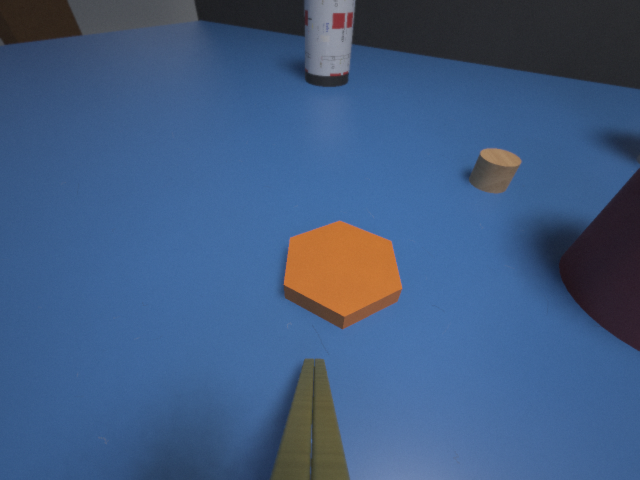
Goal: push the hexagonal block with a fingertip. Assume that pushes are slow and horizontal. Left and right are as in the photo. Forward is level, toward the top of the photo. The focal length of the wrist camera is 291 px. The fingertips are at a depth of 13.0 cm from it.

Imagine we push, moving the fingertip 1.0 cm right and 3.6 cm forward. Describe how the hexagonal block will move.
It slides along with almost no turn.

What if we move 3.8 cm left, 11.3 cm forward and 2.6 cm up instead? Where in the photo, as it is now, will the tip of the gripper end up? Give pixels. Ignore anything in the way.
(260, 176)

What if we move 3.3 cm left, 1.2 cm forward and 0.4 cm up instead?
(243, 334)

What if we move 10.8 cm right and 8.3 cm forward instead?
(479, 241)

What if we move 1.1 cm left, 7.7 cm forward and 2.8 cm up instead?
(296, 208)
